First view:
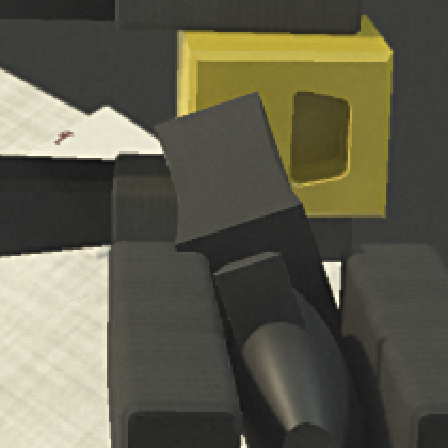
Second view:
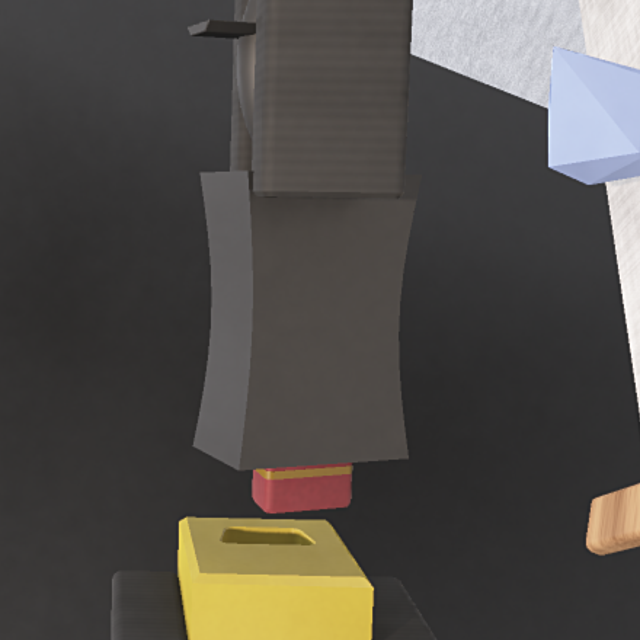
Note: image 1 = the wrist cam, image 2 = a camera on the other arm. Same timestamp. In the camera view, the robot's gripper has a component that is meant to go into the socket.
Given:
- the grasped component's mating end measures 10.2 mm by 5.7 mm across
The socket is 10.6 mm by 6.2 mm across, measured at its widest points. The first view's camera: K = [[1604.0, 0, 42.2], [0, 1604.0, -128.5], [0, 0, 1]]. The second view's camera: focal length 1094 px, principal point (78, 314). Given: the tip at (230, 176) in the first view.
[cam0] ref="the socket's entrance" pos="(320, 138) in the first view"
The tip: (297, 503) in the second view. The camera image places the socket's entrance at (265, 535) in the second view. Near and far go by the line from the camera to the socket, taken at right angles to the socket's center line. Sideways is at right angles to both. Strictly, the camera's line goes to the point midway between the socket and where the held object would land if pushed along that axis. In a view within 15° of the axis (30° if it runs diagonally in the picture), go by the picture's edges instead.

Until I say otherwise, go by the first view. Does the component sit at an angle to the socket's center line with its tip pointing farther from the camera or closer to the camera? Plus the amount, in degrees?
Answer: 0.0°
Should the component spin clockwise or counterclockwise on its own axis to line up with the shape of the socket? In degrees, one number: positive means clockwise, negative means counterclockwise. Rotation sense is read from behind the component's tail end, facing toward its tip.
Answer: 19.9
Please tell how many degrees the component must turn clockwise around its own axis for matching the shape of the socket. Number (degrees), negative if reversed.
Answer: 19.9
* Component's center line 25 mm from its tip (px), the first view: (260, 278)
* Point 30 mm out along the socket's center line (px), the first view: (374, 253)
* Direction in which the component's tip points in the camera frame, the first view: [0.01, -0.18, 0.98]
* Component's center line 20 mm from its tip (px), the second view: (303, 317)
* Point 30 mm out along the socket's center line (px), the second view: (273, 279)
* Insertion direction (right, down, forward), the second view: [-0.01, 0.99, 0.11]
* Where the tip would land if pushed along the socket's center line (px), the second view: (294, 565)
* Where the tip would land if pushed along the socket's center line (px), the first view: (223, 152)
